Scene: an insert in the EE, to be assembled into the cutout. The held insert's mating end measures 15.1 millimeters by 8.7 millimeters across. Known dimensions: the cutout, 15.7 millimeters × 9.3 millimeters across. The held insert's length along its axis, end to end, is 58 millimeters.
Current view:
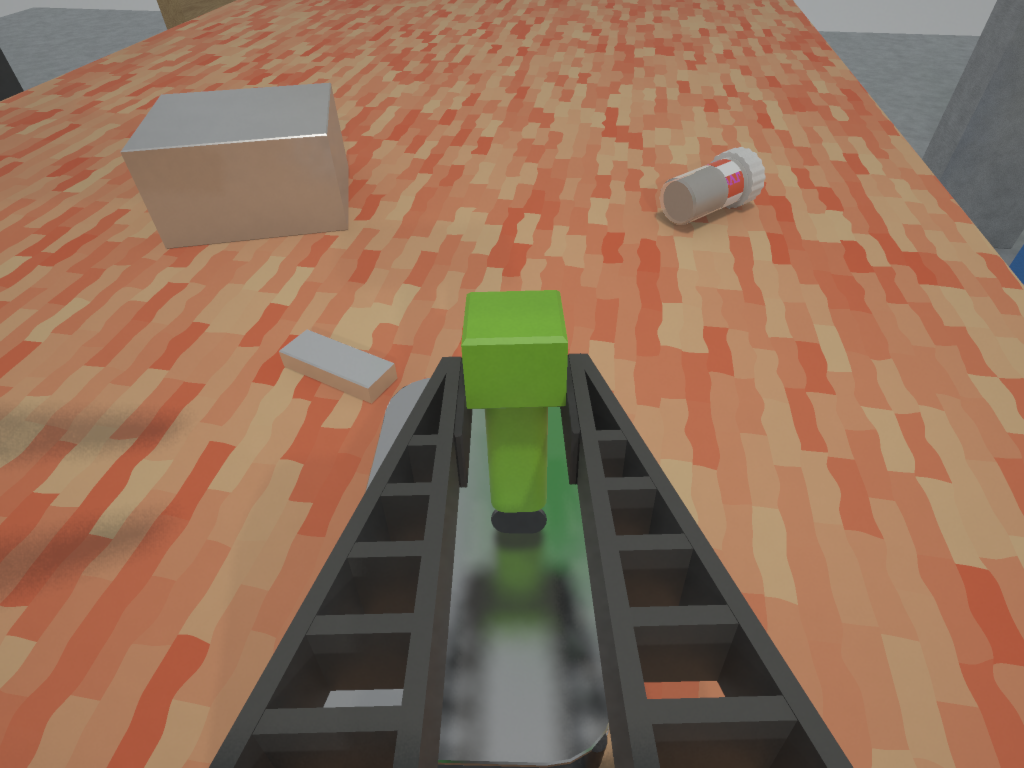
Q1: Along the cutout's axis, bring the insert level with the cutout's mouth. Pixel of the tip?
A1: (518, 518)
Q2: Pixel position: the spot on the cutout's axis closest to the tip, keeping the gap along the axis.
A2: (518, 499)
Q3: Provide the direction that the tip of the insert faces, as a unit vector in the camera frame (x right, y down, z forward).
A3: [0.02, 0.80, 0.60]
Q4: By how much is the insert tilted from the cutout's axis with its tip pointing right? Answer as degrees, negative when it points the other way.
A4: 1
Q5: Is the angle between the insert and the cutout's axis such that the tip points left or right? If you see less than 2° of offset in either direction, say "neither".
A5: neither
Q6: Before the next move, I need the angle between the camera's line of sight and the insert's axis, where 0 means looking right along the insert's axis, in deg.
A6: 42°
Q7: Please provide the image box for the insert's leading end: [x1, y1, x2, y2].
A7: [491, 487, 546, 512]
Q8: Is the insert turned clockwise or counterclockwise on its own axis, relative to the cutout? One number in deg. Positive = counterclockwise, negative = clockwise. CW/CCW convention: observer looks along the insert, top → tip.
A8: 2
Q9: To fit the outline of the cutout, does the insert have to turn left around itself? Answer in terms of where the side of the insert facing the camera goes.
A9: yes
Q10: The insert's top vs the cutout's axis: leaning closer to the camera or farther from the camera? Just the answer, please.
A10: farther
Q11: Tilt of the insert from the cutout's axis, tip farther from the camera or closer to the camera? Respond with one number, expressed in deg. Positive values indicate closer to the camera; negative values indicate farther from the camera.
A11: 6
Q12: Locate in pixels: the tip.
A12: (518, 499)
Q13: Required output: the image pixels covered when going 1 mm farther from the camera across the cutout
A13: 3.1
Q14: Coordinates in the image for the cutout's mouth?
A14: (518, 518)
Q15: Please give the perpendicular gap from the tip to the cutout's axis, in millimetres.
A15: 0 mm
